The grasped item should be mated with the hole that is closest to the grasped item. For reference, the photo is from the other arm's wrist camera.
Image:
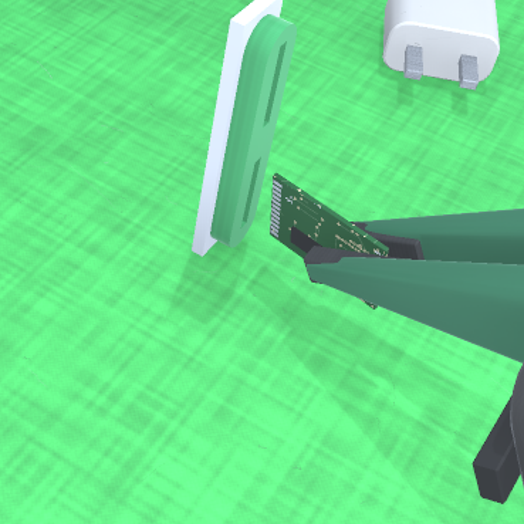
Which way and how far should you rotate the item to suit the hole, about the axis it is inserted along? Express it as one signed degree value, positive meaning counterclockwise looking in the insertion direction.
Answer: -6.6°

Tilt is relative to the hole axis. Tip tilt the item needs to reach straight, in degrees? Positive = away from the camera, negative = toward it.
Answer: -13.4°

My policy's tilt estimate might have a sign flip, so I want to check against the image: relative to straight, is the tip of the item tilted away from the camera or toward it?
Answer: The tip is tilted away from the camera.

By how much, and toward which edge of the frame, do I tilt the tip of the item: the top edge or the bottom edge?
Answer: 6.9° toward the bottom edge

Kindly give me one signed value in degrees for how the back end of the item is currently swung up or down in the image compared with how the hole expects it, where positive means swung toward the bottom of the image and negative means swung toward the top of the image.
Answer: +6.9°

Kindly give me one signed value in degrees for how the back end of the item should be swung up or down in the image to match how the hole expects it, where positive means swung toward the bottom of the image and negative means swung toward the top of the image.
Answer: -6.9°
